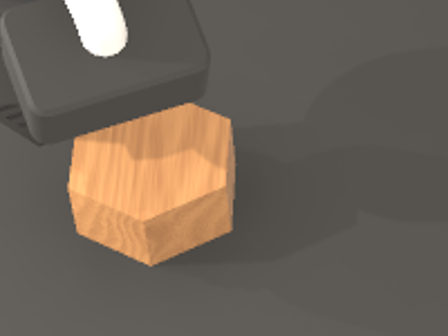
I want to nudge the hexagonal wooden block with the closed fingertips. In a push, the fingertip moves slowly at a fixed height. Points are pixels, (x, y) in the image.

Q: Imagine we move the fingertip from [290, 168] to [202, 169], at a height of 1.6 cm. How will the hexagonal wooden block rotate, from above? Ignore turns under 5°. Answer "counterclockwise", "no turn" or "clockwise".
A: no turn
